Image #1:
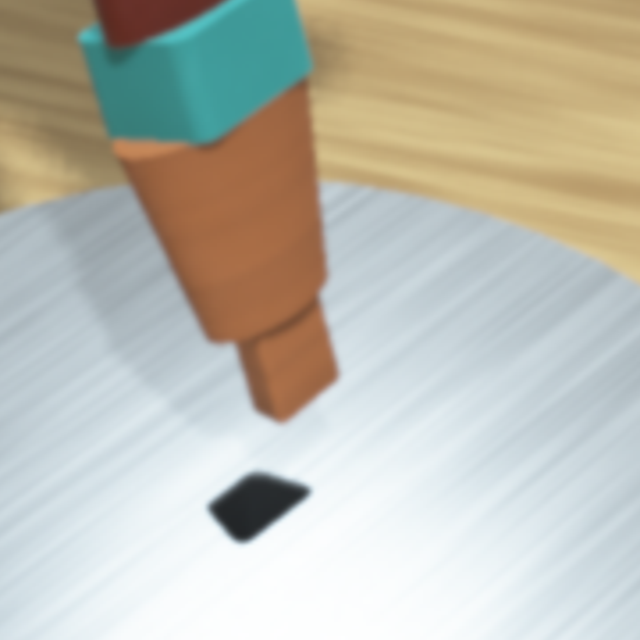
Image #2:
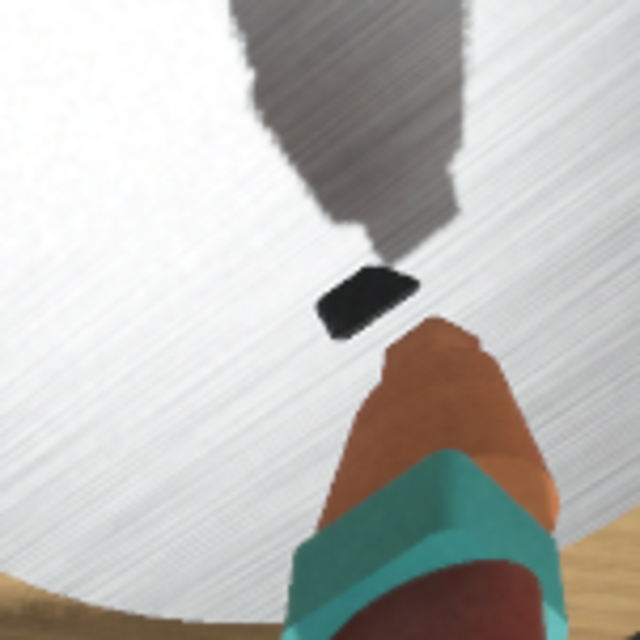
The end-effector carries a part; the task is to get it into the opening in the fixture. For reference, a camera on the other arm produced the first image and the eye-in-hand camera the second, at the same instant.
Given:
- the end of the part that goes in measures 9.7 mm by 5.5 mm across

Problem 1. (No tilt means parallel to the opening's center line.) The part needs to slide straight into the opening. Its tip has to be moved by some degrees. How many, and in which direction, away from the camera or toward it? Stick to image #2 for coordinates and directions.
19.4 degrees, toward the camera.

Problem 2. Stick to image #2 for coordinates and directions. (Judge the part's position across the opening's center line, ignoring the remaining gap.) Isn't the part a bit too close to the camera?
Yes

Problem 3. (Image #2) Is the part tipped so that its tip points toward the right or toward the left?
Its tip points toward the right.

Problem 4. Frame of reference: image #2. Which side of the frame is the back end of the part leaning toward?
Left

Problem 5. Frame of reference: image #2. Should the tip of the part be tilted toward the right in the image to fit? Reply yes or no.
no

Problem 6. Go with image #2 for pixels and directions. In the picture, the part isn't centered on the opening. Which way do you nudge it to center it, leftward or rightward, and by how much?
Leftward, 4.6 mm
